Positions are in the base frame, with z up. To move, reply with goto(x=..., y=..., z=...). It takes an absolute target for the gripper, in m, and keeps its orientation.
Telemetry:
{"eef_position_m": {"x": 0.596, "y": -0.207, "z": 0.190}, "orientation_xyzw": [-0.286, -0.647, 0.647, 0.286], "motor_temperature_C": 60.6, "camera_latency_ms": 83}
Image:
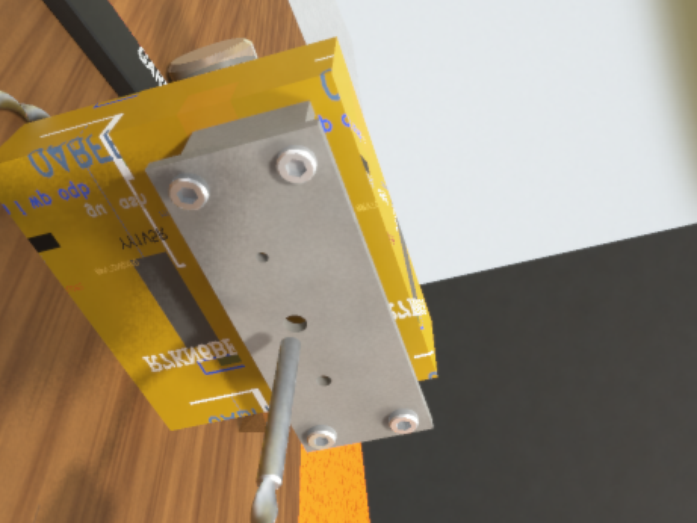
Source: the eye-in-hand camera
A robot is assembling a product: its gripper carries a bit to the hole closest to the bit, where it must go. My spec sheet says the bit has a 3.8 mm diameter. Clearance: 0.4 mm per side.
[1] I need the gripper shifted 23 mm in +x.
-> goto(x=0.619, y=-0.207, z=0.190)
